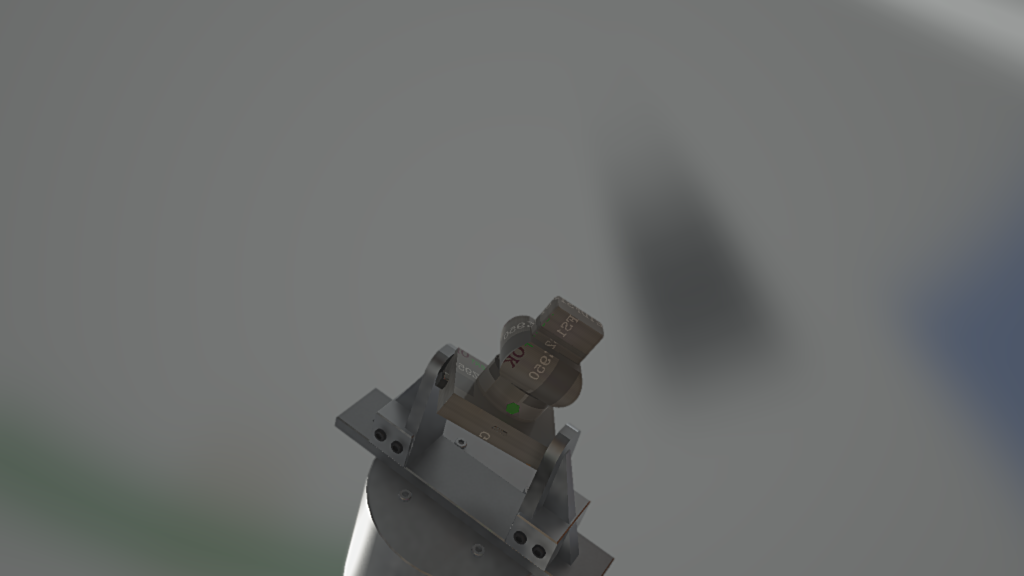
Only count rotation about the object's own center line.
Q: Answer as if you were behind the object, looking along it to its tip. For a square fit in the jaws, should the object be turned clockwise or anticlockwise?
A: anticlockwise
